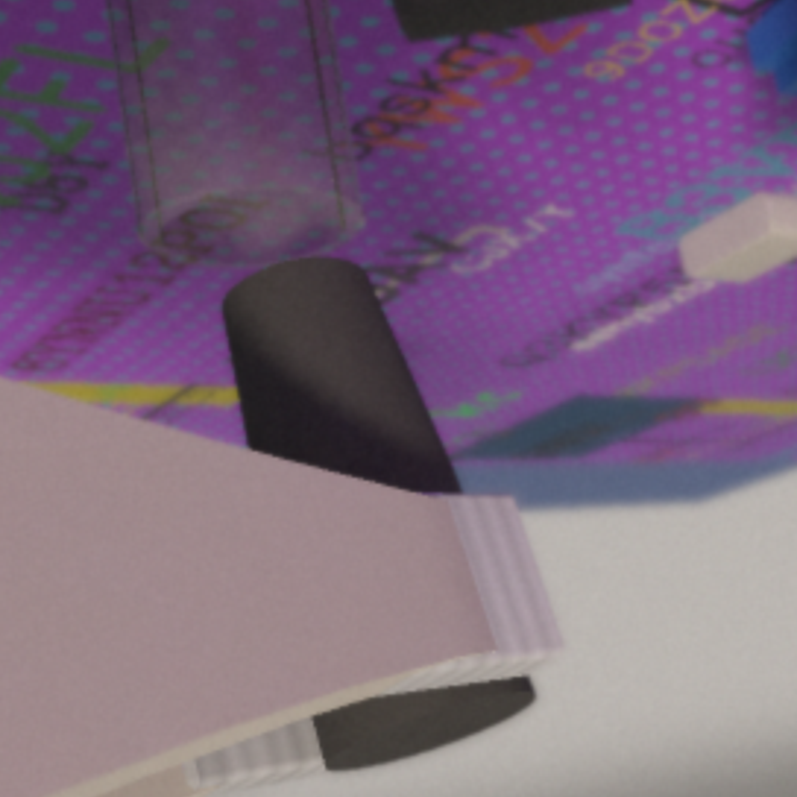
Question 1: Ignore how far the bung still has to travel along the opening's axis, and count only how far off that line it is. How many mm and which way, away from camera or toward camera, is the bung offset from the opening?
13.8 mm toward the camera.

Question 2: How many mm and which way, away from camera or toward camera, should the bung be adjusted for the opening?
13.8 mm away from the camera.

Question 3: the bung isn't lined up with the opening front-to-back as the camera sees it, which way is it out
forward, toward the camera

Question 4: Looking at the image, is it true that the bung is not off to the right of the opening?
No

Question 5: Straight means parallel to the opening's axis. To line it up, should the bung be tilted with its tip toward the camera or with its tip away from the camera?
Tilt it 9° with its tip toward the camera.

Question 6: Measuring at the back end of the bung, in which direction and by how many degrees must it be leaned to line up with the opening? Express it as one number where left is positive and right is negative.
+7°

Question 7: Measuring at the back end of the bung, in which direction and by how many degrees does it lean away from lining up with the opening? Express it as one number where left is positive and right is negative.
-7°
